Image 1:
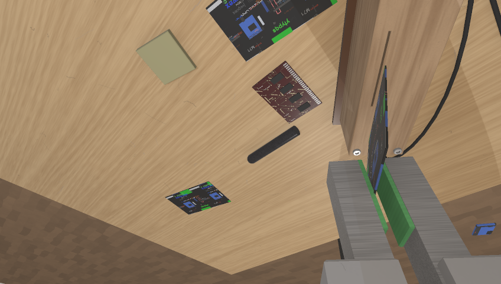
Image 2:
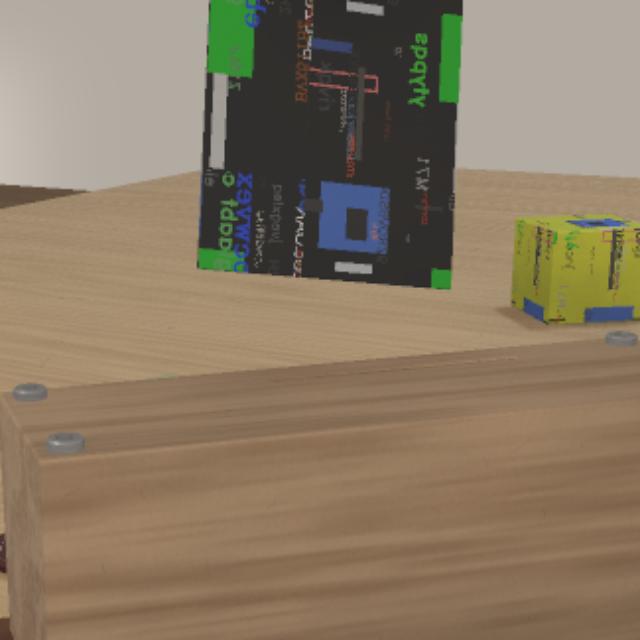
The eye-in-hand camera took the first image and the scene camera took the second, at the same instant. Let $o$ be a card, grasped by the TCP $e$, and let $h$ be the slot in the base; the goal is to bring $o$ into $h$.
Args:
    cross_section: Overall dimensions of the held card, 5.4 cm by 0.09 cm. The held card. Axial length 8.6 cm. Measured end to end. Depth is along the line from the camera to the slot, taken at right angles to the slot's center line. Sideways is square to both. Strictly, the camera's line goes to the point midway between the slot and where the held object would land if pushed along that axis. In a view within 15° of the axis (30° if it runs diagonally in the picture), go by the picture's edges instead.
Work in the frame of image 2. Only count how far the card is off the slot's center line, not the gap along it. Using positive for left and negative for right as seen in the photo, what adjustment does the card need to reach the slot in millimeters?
-14.0 mm
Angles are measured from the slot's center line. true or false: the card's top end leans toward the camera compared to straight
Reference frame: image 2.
false
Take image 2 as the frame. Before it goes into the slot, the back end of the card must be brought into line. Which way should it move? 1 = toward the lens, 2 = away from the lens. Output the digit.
1
